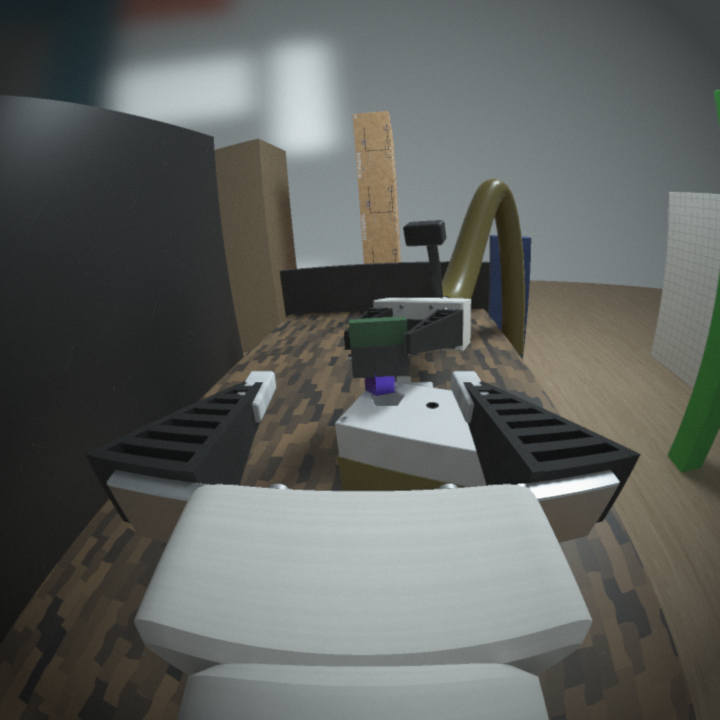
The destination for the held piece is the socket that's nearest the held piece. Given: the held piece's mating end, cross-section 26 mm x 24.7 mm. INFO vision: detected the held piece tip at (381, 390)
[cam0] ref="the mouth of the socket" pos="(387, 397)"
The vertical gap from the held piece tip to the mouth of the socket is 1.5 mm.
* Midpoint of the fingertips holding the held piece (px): (375, 342)
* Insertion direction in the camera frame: [0.07, 0.91, 0.40]
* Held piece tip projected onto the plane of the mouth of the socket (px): (381, 391)
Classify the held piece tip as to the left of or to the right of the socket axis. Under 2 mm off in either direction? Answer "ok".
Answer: Left
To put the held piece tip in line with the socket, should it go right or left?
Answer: Right
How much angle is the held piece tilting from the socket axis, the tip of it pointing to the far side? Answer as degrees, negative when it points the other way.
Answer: -7
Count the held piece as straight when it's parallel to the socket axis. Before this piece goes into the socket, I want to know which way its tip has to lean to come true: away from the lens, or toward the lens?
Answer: Away from the lens
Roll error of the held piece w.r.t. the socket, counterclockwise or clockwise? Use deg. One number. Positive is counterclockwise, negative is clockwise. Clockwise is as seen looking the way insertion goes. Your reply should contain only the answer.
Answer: 25
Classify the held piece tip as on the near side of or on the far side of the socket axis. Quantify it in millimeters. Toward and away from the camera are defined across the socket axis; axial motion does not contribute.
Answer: Far side, 11 mm
